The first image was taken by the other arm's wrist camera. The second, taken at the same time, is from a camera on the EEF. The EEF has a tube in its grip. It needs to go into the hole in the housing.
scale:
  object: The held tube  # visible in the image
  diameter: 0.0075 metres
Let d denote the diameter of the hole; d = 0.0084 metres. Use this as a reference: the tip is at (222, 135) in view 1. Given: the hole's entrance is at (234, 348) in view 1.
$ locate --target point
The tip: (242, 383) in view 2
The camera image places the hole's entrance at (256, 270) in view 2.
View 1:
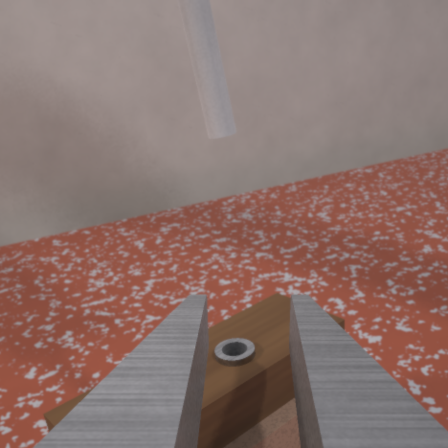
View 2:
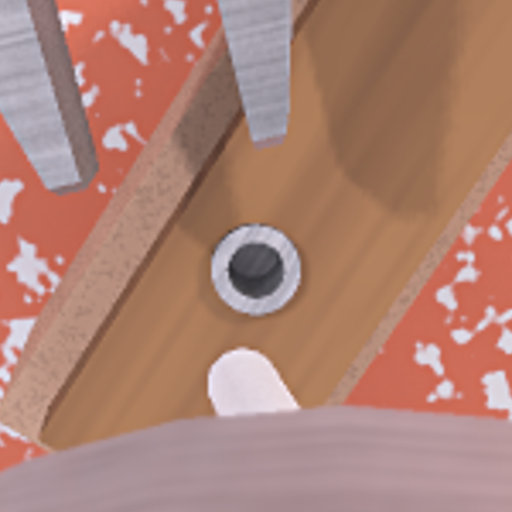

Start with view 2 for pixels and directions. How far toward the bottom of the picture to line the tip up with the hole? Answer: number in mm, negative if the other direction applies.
1.1

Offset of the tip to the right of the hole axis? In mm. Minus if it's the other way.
-3.7

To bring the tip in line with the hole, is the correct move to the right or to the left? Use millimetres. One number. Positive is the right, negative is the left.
3.7

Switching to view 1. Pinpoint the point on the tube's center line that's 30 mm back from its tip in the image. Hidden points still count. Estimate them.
(195, 10)

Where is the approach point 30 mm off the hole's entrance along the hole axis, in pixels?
(225, 265)

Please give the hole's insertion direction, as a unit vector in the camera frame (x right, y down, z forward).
[0.08, 0.89, 0.44]

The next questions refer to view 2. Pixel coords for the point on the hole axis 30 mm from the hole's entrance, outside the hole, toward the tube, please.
(263, 314)

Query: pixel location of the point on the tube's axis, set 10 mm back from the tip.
(256, 408)

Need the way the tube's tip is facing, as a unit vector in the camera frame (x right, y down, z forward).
[-0.20, -0.33, 0.92]

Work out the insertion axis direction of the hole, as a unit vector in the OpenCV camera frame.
[-0.08, -0.33, 0.94]

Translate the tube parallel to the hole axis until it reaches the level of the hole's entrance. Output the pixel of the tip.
(230, 263)

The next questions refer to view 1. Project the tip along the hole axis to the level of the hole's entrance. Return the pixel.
(245, 351)
